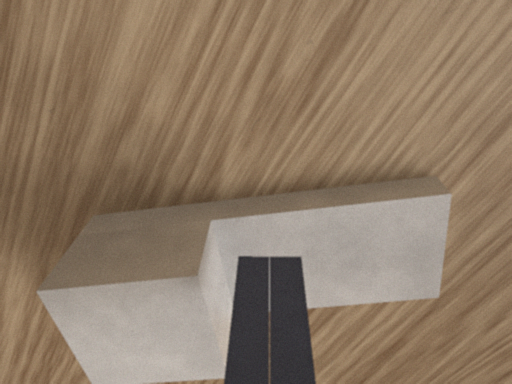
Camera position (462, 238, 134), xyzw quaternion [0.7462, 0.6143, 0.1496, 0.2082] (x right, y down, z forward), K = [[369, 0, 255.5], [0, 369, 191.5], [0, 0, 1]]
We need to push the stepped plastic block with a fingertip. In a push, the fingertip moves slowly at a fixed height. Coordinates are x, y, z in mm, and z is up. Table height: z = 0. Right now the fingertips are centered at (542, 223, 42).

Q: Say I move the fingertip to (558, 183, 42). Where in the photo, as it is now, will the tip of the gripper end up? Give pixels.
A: (170, 315)

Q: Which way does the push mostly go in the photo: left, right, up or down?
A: left

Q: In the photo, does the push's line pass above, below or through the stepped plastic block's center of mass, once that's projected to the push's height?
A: Above it

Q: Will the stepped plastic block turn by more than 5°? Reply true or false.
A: true

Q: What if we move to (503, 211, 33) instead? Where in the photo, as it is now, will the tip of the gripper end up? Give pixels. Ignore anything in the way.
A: (207, 156)

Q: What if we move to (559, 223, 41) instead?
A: (278, 303)
